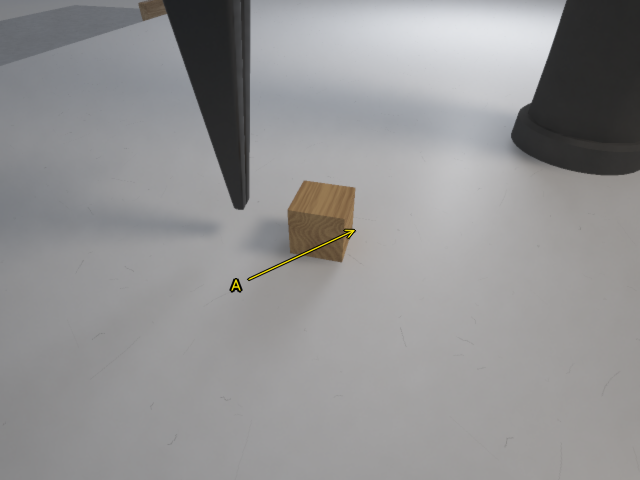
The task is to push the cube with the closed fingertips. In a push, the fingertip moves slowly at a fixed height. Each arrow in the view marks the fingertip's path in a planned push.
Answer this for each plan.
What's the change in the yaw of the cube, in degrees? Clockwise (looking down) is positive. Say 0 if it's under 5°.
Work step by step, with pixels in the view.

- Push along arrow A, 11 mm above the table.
Center of mass: (322, 220)
Path: (248, 279) to (353, 230)
Looking along the push, its line passes 13 mm right of the center of mass.
Pushing on the right turns it counterclockwise.
Answer: -42
